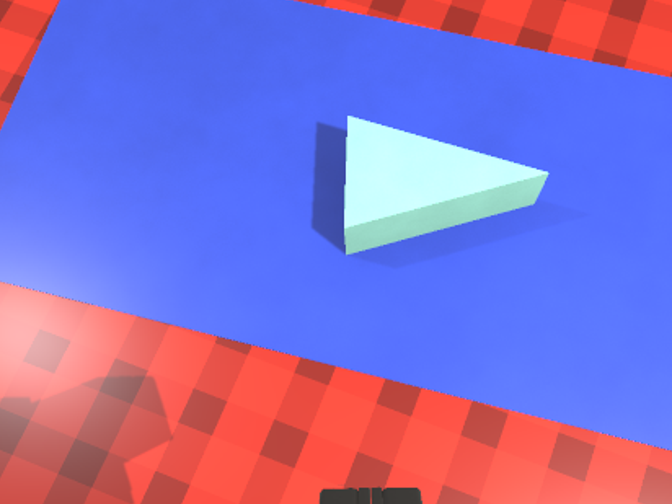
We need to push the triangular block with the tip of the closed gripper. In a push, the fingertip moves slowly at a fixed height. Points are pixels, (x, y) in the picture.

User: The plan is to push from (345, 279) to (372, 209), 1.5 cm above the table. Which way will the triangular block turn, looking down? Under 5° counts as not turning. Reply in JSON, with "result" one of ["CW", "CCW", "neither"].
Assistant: {"result": "CW"}
